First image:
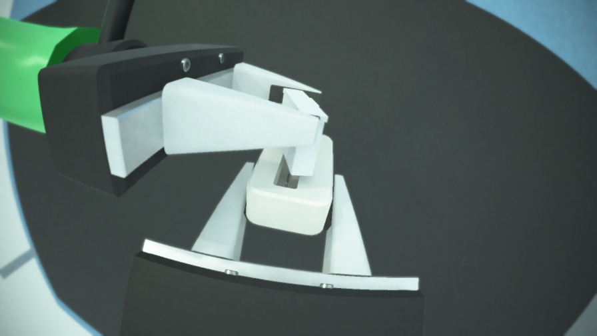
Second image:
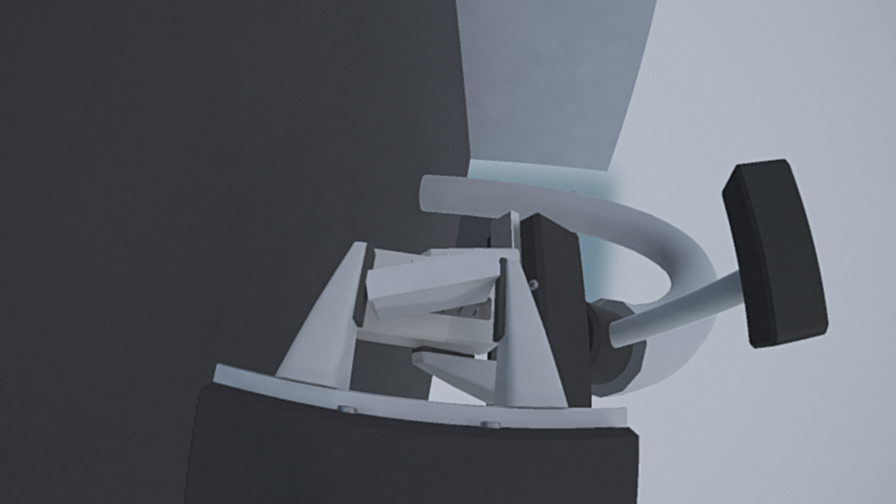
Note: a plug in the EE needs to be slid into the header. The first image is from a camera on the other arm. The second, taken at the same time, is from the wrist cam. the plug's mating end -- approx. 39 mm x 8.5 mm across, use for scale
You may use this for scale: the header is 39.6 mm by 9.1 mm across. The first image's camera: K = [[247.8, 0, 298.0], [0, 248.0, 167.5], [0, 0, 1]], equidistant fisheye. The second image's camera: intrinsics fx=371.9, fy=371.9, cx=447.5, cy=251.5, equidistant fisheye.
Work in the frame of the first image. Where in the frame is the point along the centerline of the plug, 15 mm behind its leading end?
(298, 120)
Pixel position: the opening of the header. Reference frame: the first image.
(292, 159)
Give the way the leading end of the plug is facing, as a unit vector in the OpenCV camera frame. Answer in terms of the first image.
[-0.17, 0.87, 0.47]
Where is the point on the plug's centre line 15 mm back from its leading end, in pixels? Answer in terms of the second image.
(433, 284)
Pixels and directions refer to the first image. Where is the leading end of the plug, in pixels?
(292, 152)
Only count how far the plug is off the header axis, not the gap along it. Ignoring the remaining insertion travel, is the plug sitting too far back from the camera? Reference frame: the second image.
No.
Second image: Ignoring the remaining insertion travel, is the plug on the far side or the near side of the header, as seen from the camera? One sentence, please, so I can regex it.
It is on the near side.
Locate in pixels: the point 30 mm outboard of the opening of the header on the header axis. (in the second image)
(452, 268)
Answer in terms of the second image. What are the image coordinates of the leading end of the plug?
(431, 300)
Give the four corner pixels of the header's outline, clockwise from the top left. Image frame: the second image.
(385, 282), (492, 297), (491, 320), (382, 306)
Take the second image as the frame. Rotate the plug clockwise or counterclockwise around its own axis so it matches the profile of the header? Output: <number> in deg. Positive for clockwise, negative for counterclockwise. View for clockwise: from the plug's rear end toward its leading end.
18
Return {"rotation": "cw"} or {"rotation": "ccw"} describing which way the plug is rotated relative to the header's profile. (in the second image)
{"rotation": "ccw"}
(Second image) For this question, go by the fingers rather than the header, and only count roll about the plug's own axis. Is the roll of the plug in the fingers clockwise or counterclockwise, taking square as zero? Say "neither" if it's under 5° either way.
Counterclockwise
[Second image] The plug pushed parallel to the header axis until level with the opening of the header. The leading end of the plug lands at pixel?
(430, 302)
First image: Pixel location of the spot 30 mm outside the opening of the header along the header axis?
(303, 92)
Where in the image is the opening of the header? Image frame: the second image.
(438, 302)
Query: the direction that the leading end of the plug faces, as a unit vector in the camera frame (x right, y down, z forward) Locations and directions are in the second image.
[-0.07, 0.47, 0.88]
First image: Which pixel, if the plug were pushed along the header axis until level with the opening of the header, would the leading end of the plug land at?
(291, 156)
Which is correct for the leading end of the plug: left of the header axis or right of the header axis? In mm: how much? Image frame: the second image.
3 mm left
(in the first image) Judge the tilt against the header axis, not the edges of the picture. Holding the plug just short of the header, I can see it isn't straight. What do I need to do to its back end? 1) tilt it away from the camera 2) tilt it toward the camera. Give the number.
2
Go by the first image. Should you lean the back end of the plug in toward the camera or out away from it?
toward
